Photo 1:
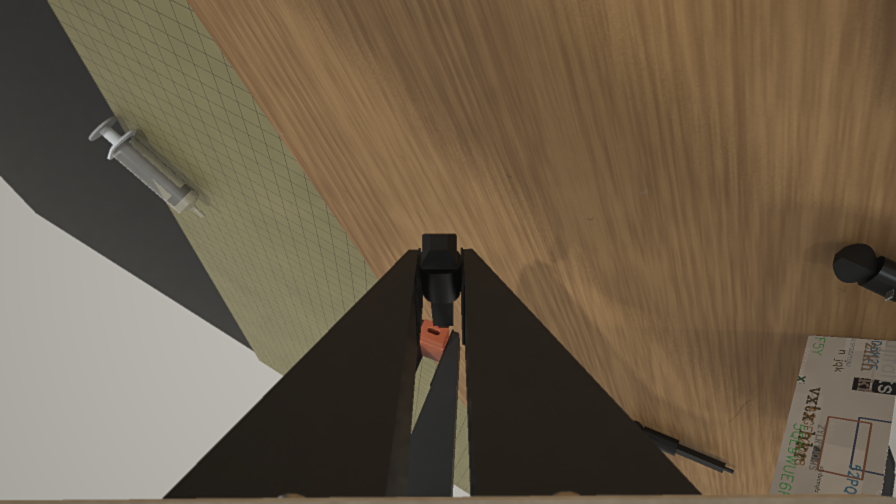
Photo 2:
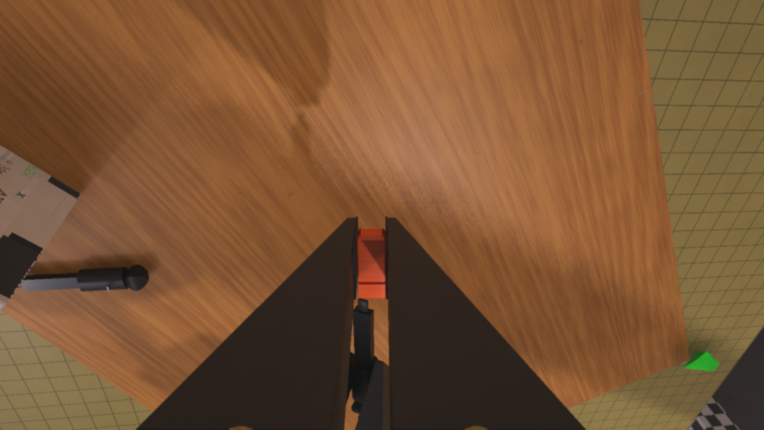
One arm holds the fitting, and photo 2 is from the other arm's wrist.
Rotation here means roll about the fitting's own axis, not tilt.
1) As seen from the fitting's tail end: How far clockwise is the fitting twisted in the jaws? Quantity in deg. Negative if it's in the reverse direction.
0
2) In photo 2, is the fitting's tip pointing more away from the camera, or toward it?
toward
